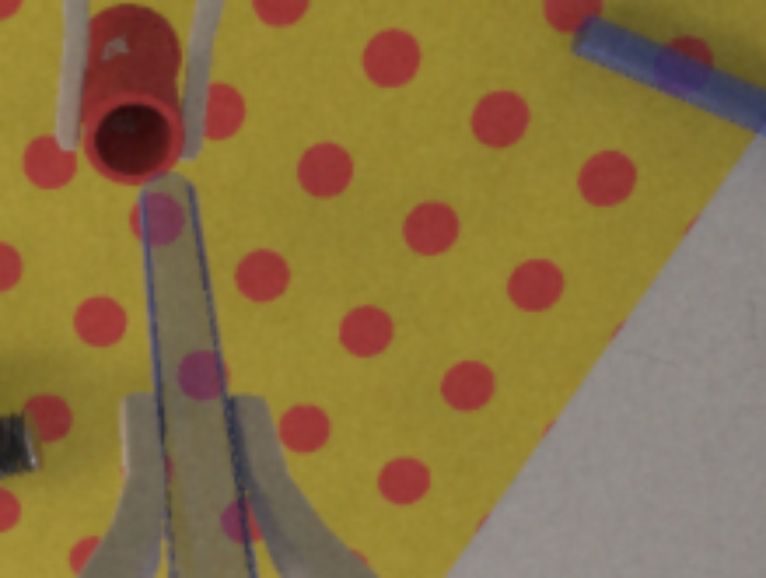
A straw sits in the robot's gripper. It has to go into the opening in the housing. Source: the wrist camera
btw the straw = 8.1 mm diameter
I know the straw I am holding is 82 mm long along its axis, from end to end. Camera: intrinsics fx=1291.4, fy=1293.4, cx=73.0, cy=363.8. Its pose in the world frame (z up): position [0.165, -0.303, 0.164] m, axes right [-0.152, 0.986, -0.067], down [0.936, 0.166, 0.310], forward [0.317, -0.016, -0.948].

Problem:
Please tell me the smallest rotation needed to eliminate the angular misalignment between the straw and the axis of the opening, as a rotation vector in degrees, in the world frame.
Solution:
[0, 0, 0]
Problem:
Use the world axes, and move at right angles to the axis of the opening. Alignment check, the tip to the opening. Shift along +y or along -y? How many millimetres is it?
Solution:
-y, 4.5 mm
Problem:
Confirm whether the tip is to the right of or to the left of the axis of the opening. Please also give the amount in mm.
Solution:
right, 4.0 mm
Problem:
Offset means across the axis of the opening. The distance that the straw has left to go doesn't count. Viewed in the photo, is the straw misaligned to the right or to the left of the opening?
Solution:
Right
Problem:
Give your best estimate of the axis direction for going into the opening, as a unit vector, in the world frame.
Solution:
[-0.26, -0.10, -0.96]
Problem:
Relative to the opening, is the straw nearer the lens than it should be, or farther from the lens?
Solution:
Farther
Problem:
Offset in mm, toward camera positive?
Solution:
-2.4 mm
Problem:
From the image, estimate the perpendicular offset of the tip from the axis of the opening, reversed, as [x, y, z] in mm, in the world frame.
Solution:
[-1.2, -4.5, 0.8]
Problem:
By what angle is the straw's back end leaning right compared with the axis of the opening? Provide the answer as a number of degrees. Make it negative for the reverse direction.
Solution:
0.0
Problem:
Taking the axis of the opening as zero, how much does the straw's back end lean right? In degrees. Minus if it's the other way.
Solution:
0.0
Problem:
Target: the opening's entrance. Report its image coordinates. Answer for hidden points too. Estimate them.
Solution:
x=133, y=139
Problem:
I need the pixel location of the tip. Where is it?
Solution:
x=167, y=198
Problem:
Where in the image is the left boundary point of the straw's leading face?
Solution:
x=138, y=201
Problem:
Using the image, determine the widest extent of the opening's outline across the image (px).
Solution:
78 px
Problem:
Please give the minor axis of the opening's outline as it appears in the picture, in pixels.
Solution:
72 px
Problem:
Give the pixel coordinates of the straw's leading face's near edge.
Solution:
x=165, y=171
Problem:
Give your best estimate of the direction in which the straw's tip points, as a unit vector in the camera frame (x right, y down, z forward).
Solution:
[0.01, -0.56, 0.83]
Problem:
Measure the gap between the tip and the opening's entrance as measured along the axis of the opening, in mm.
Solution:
14.9 mm
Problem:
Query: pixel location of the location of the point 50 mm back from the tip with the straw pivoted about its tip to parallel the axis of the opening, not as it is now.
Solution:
x=193, y=412
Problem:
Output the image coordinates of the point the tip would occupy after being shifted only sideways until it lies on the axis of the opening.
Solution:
x=137, y=185
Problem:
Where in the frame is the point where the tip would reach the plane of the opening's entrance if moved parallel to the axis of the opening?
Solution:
x=162, y=152
